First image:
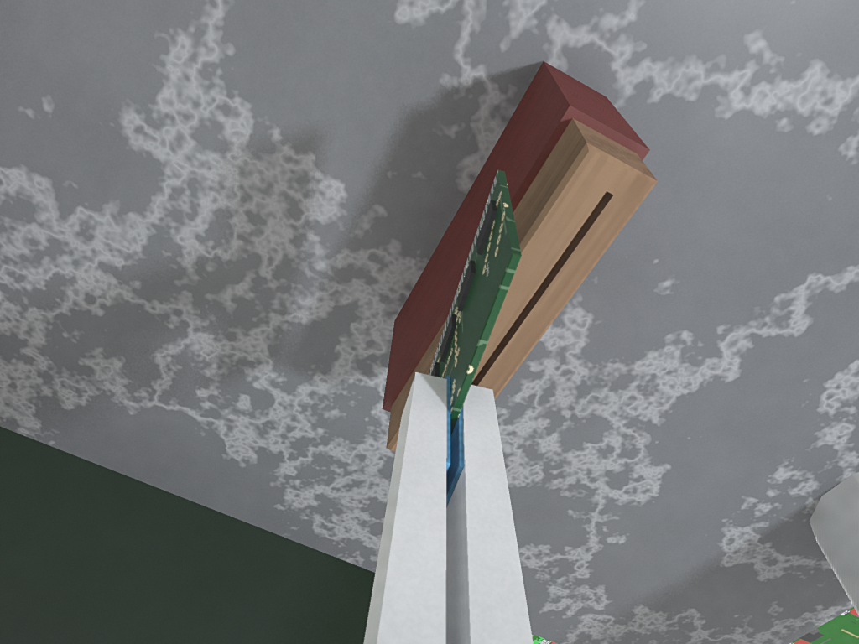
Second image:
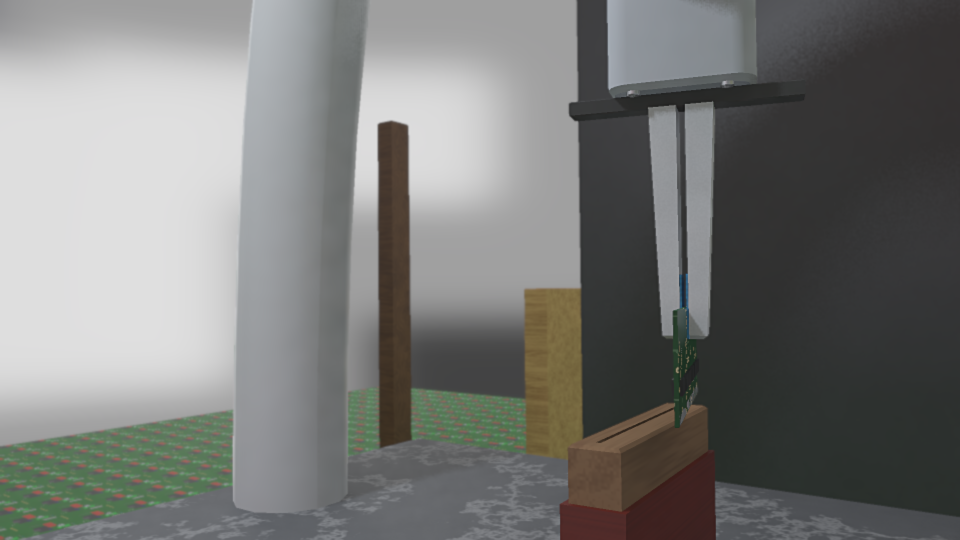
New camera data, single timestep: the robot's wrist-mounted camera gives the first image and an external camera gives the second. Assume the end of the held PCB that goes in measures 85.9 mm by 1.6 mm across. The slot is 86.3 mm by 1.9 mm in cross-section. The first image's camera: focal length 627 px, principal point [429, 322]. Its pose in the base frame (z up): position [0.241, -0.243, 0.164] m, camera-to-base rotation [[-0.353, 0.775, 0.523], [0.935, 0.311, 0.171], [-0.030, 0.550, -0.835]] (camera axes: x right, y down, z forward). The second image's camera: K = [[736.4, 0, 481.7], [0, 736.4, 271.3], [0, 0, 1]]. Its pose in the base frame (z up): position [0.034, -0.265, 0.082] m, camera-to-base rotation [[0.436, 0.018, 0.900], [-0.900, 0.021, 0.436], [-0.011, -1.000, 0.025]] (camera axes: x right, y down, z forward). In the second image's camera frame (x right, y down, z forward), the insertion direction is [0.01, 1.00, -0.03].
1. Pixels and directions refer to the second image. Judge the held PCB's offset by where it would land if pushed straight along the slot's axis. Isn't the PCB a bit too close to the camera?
Yes
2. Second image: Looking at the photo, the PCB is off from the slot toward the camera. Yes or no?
Yes
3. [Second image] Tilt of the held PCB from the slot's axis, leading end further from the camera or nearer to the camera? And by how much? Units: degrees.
0.0 degrees
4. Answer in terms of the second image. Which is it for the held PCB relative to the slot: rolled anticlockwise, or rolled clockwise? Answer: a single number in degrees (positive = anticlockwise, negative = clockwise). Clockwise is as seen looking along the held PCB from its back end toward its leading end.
+11.9
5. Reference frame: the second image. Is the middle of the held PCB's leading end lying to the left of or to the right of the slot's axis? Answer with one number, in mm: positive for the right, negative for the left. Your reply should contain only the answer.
+17.3
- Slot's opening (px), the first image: [510, 333]
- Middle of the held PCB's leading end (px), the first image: [445, 332]
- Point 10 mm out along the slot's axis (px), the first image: [513, 356]
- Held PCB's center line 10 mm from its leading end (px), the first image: [445, 356]
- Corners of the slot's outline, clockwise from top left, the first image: [602, 197], [609, 201], [440, 437], [434, 435]
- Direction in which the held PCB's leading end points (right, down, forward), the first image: [0.03, -0.55, 0.83]
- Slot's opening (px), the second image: [641, 422]
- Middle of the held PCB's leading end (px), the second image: [687, 407]
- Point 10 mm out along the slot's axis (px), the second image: [641, 397]
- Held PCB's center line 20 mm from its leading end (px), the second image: [686, 355]
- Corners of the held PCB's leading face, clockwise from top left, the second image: [693, 393], [697, 393], [680, 427], [675, 426]
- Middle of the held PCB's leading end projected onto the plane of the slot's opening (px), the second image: [687, 425]
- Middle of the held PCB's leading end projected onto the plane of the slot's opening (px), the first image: [445, 318]
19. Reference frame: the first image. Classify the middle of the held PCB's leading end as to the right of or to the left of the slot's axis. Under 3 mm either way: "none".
Left
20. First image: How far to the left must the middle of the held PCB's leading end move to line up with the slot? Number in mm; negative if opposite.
-16.4
